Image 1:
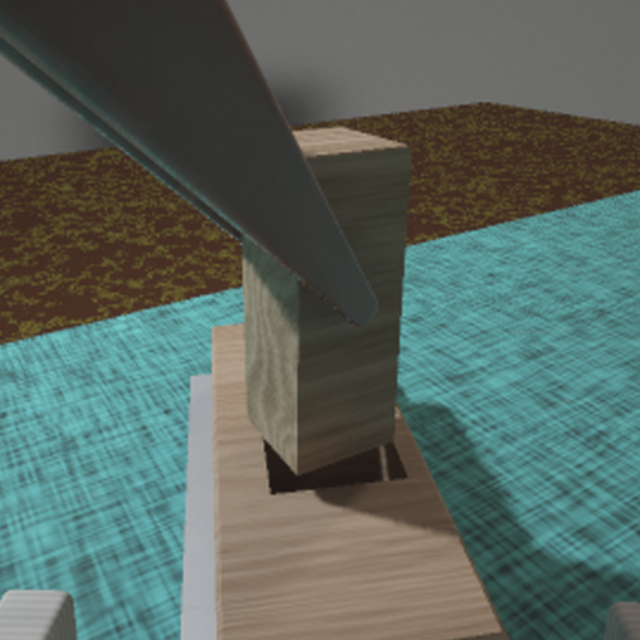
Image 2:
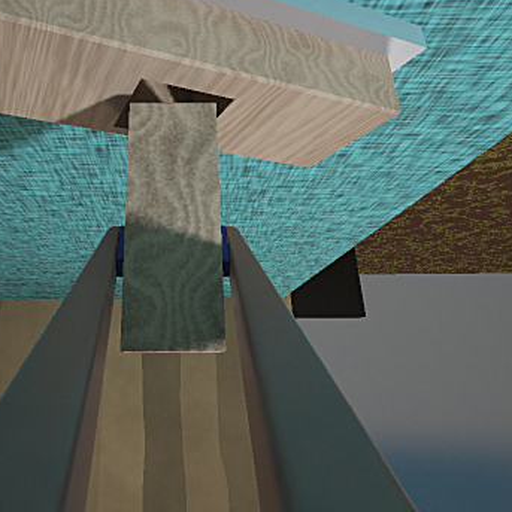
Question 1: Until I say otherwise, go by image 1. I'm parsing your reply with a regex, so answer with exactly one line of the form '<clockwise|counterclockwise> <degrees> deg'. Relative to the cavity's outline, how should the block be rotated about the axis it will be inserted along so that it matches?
clockwise 22 deg

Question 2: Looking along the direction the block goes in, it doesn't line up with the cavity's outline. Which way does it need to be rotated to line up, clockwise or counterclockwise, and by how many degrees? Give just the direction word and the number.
clockwise 22

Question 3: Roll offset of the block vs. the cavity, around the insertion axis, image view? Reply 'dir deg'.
ccw 22

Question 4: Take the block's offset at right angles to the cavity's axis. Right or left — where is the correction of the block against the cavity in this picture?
Right

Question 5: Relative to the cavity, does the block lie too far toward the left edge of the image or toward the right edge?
It lies too far toward the left edge.

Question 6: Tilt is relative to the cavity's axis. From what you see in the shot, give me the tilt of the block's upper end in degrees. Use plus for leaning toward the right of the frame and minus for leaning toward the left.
2°

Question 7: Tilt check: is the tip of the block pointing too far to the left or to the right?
left
